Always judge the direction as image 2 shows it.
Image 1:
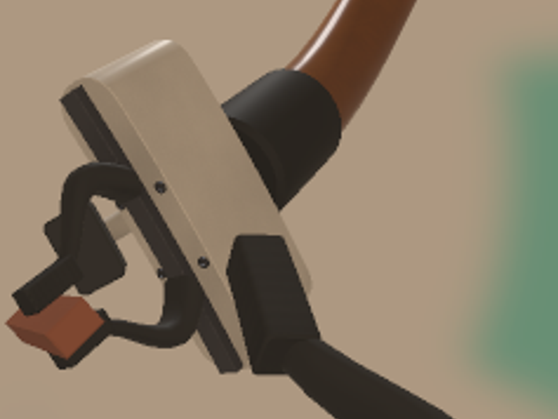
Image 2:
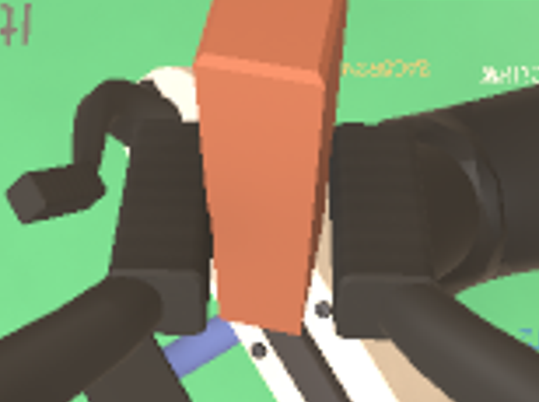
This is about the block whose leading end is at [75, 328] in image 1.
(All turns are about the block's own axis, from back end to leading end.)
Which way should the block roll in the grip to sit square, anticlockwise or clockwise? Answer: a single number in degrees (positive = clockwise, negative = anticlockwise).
-10
